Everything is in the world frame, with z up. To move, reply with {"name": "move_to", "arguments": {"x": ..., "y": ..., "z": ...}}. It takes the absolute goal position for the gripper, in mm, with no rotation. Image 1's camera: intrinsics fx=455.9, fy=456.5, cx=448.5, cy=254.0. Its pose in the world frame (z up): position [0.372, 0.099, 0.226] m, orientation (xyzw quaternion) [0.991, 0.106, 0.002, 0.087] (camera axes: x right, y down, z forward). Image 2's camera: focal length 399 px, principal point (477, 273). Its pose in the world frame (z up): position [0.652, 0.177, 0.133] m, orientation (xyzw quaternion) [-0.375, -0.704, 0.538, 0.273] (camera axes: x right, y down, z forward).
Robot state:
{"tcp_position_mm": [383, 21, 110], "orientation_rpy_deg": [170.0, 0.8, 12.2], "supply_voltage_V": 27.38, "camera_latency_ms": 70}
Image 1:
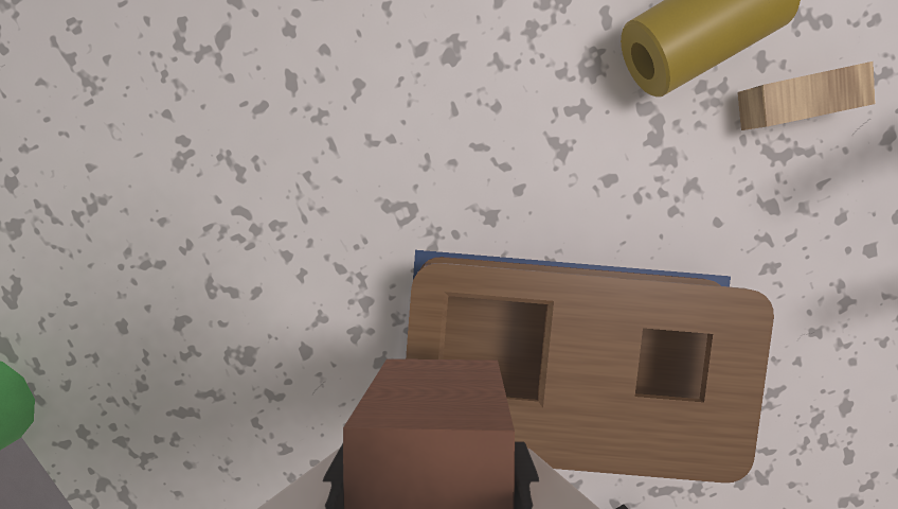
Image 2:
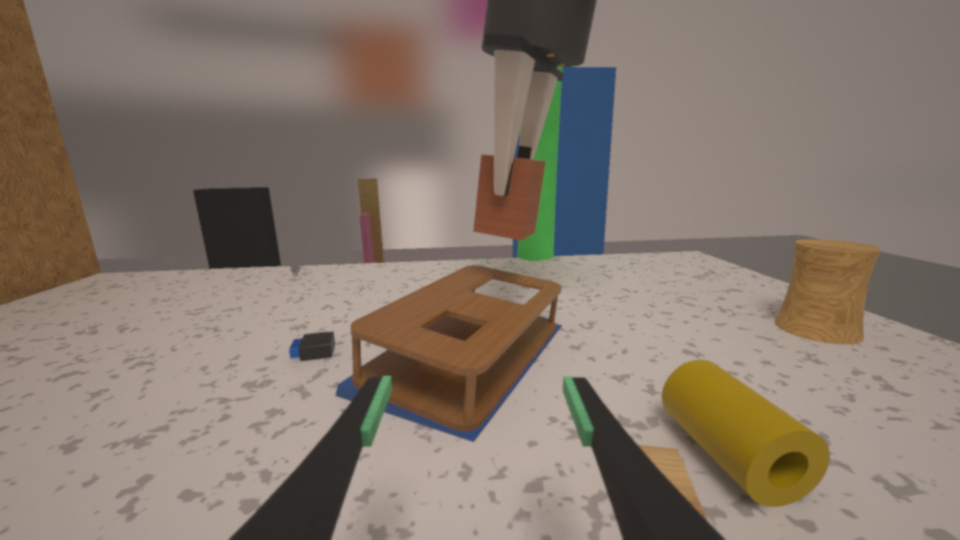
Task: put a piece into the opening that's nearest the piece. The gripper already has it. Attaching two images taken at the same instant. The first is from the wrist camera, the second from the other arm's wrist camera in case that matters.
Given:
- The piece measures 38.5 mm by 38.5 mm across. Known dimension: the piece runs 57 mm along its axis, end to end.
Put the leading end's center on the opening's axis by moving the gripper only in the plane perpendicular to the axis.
{"name": "move_to", "arguments": {"x": 401, "y": 37, "z": 109}}
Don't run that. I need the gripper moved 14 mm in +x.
{"name": "move_to", "arguments": {"x": 397, "y": 21, "z": 110}}
